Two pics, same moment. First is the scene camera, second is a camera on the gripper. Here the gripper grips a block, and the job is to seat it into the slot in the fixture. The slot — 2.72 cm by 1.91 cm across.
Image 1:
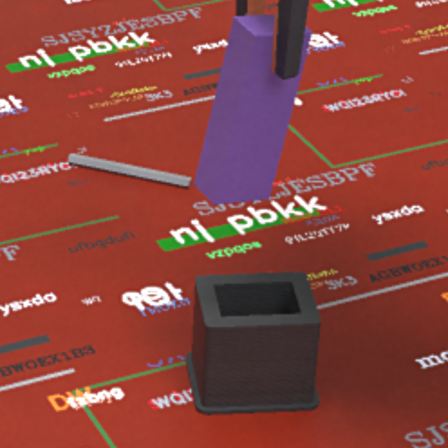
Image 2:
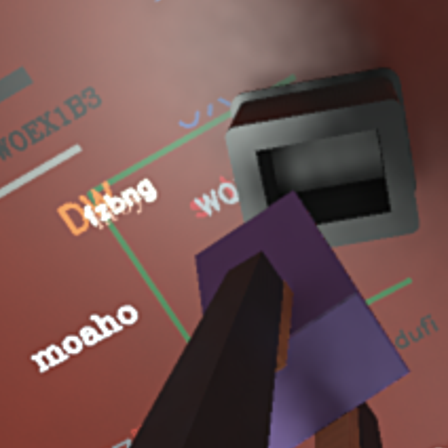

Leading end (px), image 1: [231, 192]
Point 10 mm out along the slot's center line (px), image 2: [324, 193]
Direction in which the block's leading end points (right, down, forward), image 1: [-0.17, 0.85, 0.50]
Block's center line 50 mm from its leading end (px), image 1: [265, 55]
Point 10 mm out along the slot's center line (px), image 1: [258, 274]
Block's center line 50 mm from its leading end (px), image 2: [301, 348]
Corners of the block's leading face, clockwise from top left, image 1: [193, 184], [248, 179], [268, 199], [213, 205]

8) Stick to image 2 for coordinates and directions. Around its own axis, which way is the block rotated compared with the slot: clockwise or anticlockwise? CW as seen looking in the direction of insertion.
Anticlockwise
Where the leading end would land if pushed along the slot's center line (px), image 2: [276, 191]
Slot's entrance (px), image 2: [324, 181]
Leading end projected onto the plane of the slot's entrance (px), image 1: [225, 300]
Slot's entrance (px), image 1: [256, 298]
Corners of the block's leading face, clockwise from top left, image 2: [194, 255], [293, 190], [331, 248], [235, 311]

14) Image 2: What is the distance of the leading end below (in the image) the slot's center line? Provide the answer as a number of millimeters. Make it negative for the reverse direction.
2.1
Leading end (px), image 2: [264, 251]

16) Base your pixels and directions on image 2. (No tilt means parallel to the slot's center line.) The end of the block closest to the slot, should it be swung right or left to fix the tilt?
It should be swung right.

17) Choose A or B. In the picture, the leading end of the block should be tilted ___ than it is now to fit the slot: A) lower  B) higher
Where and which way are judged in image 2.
B

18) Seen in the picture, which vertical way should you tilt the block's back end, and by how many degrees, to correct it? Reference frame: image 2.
Down, 2.9°

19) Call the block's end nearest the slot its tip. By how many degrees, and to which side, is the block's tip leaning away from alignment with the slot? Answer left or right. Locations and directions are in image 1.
9.3 degrees, left

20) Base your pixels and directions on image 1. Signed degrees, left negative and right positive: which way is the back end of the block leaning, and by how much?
+9.3°

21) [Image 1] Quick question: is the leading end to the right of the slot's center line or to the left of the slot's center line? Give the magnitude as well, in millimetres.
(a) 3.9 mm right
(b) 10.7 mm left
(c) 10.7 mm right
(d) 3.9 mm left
b
